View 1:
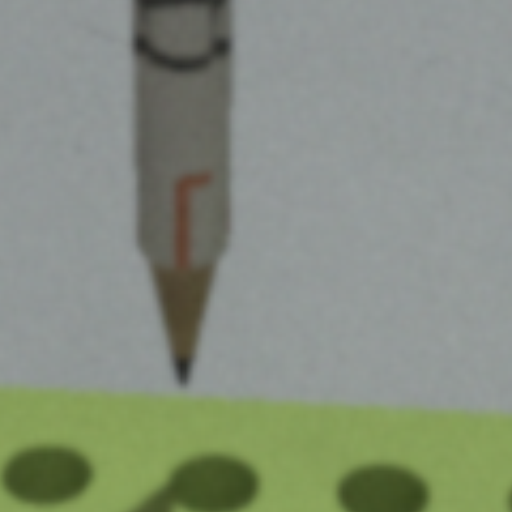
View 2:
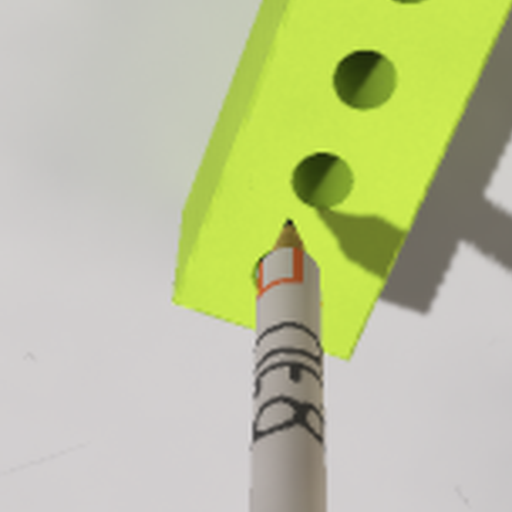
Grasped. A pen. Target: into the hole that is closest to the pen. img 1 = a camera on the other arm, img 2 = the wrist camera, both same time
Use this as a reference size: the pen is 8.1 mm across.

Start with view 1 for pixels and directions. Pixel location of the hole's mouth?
[213, 483]

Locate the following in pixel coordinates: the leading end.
[183, 384]

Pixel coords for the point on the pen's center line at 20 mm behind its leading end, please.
[182, 200]

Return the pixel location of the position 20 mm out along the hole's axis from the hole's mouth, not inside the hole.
[215, 310]

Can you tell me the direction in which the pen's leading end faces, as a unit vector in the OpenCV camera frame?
[0.04, 0.67, 0.75]

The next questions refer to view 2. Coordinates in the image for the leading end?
[289, 220]

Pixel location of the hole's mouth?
[322, 181]

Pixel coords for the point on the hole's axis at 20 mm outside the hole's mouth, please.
[324, 248]

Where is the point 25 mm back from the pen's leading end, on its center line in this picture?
[288, 310]

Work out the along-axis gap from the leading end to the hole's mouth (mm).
9

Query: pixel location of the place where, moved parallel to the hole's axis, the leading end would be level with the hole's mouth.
[289, 192]

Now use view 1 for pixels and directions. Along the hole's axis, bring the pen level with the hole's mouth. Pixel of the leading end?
[183, 455]

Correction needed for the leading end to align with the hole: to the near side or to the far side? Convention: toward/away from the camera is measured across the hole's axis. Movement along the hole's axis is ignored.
near side

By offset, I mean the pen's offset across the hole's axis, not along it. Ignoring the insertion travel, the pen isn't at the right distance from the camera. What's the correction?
Bring it closer to the camera.

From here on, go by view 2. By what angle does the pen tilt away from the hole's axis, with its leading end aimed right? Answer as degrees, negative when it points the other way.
0
